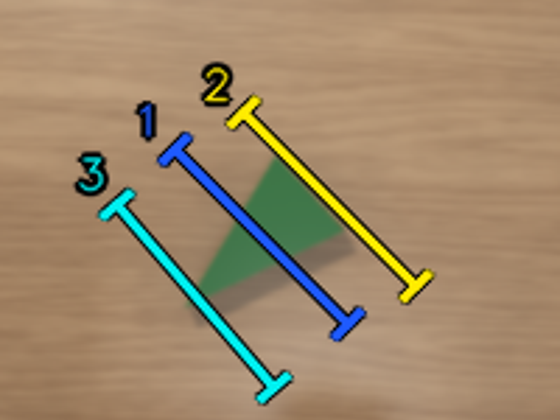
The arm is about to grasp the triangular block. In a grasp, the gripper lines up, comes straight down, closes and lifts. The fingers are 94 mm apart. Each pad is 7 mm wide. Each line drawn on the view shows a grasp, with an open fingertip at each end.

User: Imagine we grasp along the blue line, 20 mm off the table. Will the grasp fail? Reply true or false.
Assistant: true
